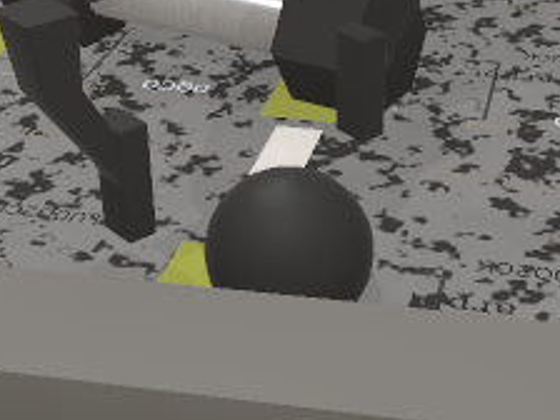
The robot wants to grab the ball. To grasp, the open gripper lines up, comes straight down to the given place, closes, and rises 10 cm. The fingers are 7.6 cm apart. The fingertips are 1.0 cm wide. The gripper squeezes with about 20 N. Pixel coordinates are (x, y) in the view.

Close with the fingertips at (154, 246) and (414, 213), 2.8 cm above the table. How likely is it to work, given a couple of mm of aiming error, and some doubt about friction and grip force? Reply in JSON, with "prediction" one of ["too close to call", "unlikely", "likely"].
{"prediction": "likely"}
